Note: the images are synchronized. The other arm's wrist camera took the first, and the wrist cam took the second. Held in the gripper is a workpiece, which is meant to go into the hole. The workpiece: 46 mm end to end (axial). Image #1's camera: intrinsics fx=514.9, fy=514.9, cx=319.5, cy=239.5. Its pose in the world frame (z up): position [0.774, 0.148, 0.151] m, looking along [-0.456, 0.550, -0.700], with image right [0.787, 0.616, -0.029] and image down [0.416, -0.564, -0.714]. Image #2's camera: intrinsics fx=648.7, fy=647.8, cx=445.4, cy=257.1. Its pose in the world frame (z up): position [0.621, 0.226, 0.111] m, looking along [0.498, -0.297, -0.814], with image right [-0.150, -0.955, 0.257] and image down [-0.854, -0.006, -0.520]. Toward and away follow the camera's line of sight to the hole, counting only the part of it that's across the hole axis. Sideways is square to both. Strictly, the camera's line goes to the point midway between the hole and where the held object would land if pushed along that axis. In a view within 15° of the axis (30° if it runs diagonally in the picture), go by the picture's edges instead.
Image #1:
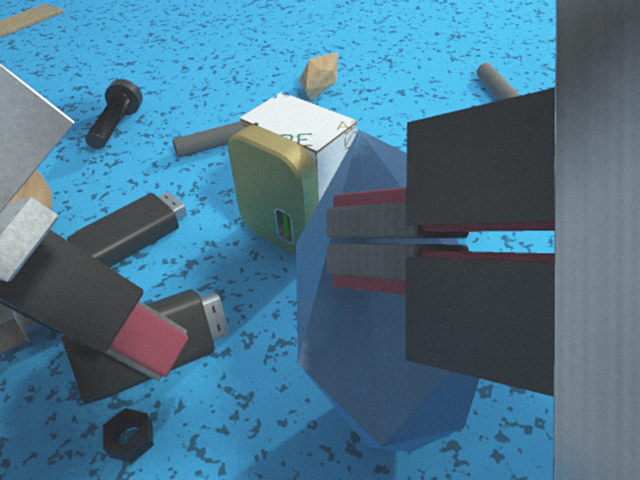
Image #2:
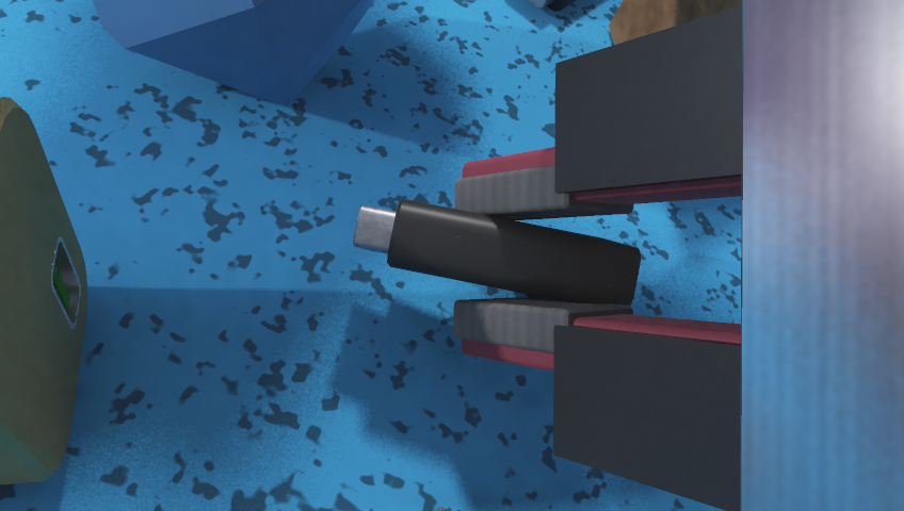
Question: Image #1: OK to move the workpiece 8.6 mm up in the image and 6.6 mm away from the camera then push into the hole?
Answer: No. Swing the workpiece's rear end 20° down in the image and 4° toward the camera, pivoting on its tip. Turn it 31° clockwise, as seen from its rear end. Then make that move, and slide it straight in.
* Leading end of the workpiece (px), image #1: [221, 313]
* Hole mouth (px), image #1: [284, 226]
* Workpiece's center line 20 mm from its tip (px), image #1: [160, 336]
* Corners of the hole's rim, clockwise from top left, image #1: [275, 208], [290, 215], [292, 243], [278, 236]
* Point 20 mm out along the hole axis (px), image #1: [247, 256]
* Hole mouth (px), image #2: [66, 284]
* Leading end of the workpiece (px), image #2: [361, 227]
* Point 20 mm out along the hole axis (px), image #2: [213, 284]
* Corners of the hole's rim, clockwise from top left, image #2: [59, 236], [80, 287], [73, 329], [51, 282]
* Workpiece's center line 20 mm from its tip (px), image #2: [475, 250]
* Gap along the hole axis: 43.8 mm
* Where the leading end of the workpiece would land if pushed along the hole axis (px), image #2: [76, 222]
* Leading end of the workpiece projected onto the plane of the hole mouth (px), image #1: [306, 237]
